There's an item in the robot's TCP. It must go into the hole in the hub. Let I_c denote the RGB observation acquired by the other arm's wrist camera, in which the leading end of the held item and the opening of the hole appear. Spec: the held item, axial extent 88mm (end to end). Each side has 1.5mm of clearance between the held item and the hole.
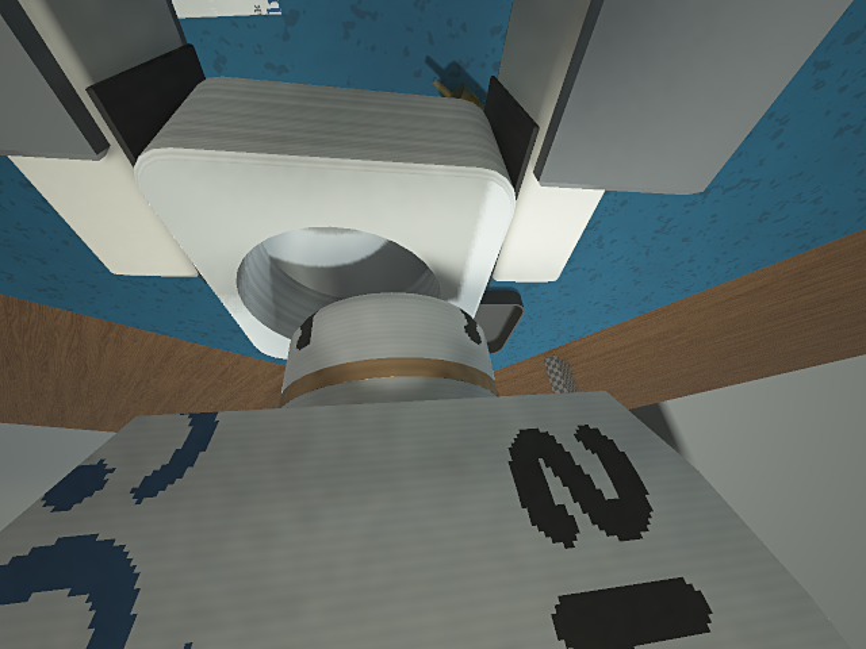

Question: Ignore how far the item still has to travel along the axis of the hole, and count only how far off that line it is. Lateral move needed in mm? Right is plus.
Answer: -8 mm
